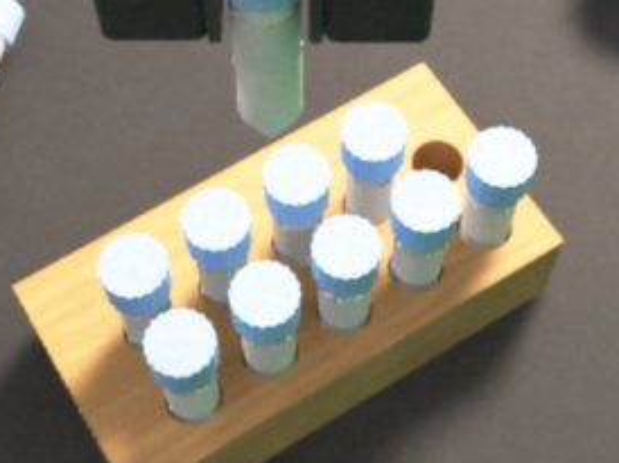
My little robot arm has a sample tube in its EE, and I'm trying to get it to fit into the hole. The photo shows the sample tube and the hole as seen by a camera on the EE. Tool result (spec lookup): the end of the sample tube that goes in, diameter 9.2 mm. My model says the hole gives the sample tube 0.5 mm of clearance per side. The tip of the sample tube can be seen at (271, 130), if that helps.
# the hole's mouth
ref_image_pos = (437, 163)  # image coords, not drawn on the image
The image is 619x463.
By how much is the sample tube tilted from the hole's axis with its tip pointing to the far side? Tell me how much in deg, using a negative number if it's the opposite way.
+1.1
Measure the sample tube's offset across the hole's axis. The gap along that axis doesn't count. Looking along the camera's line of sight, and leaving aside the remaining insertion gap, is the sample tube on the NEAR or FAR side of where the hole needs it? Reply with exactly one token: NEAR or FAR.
NEAR
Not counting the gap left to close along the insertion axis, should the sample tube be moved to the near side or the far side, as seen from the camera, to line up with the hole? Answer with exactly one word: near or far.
far
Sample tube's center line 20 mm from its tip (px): (268, 60)
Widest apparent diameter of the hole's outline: 53 px
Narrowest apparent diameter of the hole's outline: 46 px
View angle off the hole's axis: 28.3°
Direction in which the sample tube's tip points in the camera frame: [0.01, 0.47, 0.88]
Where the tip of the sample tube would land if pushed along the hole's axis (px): (280, 277)
